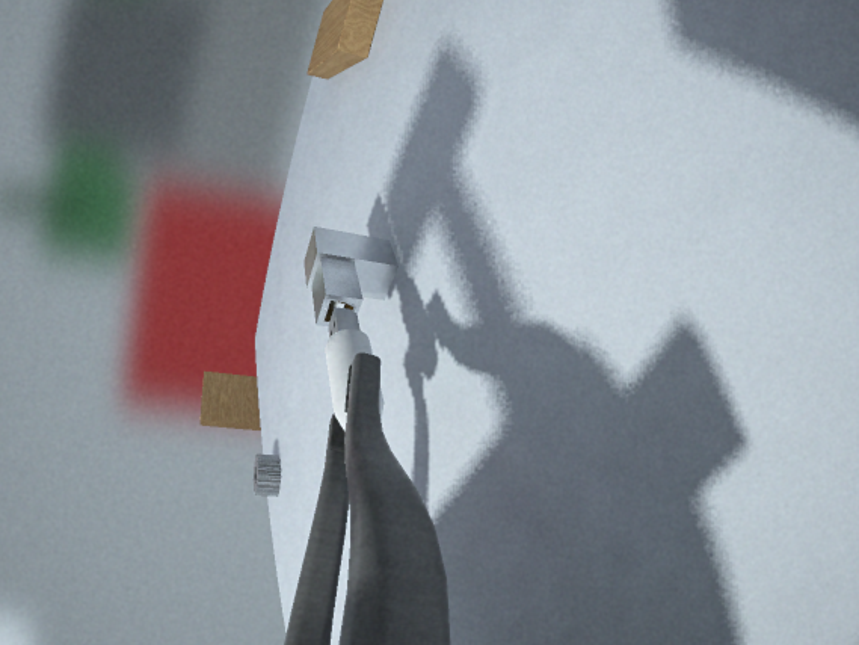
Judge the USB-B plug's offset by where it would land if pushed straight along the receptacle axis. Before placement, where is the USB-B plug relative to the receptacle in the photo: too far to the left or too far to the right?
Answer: It's too far to the right.

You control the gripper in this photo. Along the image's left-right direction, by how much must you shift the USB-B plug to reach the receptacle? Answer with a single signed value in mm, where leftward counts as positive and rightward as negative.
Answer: +1 mm

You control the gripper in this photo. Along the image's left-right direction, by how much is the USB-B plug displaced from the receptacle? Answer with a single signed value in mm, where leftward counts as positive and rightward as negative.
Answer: -1 mm

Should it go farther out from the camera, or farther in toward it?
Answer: Farther out from the camera, 4 mm.
